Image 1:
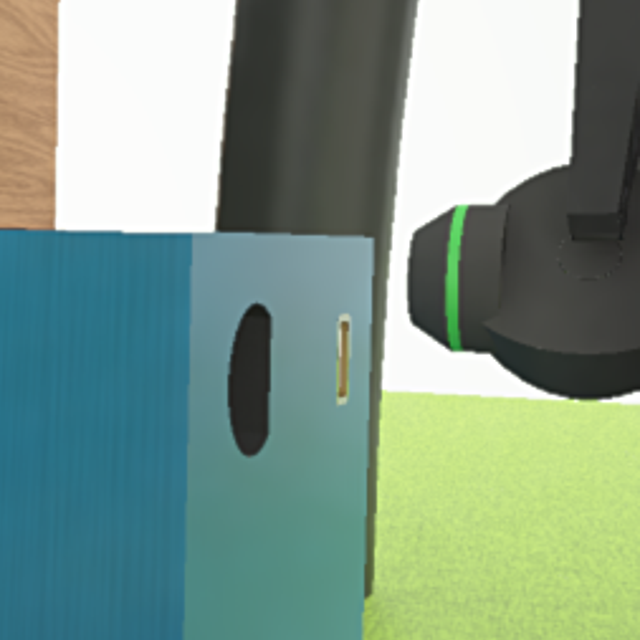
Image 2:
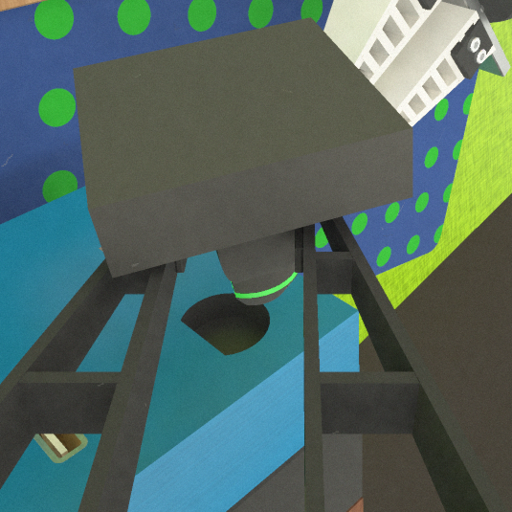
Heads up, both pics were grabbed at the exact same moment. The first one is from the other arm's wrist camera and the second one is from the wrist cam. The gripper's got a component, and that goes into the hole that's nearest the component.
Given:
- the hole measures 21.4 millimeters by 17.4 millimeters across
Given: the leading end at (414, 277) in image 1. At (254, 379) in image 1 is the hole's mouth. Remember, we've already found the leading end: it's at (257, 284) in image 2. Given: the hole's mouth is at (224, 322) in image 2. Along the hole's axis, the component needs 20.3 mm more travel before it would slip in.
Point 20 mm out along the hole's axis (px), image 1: (408, 391)
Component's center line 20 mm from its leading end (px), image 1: (593, 281)
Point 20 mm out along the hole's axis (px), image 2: (214, 255)
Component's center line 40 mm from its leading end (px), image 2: (224, 110)
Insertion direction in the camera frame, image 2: [0.05, 0.81, 0.58]
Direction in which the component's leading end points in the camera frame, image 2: [0.10, 0.79, 0.61]
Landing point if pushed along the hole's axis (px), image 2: (265, 354)
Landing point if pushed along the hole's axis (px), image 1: (258, 273)
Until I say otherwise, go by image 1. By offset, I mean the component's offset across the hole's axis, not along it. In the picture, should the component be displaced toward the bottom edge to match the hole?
Yes
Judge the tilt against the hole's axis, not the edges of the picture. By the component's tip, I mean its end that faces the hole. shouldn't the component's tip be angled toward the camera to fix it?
no
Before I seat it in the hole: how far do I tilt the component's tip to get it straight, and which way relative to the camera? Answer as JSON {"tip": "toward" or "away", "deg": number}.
{"tip": "away", "deg": 4}
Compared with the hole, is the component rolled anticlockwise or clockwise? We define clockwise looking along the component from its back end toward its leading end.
Clockwise
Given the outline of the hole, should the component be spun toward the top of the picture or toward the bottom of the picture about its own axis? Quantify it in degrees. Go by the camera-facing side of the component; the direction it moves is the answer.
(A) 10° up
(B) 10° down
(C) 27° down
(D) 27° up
C
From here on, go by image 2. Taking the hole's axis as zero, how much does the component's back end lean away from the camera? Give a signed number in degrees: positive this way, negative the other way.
-2
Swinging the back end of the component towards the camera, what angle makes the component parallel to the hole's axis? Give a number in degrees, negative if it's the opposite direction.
-2
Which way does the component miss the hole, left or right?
right
